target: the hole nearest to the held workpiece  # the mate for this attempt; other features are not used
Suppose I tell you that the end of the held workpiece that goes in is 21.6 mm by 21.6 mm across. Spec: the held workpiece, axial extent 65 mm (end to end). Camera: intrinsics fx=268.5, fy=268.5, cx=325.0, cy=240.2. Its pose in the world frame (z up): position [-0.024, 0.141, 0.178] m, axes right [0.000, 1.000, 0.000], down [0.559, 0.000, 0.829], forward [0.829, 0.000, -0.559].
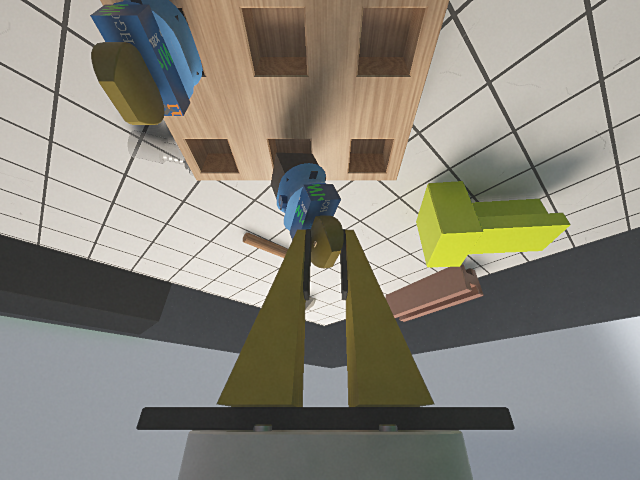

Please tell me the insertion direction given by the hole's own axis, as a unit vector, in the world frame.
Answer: [0.00, 0.00, -1.00]

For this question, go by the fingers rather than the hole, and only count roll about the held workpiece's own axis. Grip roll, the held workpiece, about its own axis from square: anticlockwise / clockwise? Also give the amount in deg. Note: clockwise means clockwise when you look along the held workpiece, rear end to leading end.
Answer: Clockwise, 18°

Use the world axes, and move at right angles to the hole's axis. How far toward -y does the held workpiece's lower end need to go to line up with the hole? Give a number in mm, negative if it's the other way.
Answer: 0.7

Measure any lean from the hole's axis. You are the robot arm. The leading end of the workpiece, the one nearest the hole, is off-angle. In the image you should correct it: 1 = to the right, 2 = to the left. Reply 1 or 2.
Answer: 1

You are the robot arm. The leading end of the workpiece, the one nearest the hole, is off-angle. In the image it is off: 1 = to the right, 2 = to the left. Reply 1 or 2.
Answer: 2

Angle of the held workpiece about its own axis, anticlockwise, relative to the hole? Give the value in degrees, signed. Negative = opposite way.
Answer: -18

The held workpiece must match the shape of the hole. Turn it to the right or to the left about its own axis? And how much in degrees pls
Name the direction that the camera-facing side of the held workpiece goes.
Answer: Left, 18°

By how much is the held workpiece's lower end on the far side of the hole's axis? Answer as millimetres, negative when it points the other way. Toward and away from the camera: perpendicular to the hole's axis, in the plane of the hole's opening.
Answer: -2.4

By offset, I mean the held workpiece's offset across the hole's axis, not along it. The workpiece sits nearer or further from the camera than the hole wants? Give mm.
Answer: Nearer, 2.4 mm.

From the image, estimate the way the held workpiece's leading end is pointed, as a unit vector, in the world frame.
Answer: [-0.01, -0.36, -0.93]

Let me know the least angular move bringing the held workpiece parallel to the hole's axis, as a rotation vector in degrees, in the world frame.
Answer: [21, -1, 0]

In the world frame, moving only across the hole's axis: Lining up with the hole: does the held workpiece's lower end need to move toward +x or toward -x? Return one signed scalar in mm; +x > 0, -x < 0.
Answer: 2.3
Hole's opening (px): [291, 157]
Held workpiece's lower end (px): [290, 168]
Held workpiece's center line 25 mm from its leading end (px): [304, 198]
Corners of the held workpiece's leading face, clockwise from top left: [276, 152], [311, 153], [303, 181], [271, 182]
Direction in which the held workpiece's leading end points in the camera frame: [-0.36, -0.78, 0.51]
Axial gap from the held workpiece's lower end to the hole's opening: 12.5 mm
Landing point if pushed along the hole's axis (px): [292, 154]
